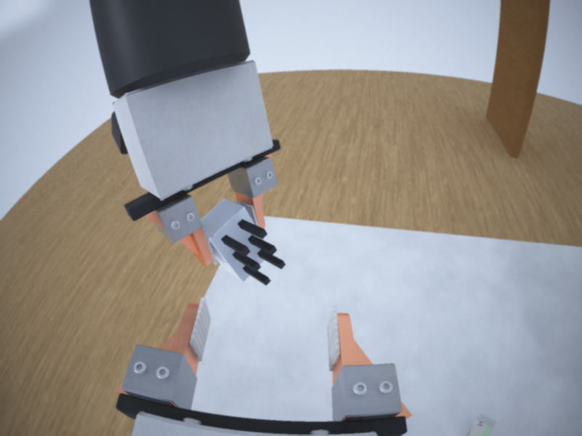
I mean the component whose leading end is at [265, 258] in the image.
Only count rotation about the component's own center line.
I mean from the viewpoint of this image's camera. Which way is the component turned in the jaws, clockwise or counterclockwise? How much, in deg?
14° counterclockwise

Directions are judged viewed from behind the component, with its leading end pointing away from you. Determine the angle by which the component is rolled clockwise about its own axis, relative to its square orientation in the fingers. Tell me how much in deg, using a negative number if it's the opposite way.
14

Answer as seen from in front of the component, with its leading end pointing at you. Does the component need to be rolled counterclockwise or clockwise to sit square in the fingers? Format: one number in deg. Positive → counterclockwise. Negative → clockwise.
-14

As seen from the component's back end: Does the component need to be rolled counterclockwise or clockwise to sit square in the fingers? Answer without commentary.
Counterclockwise
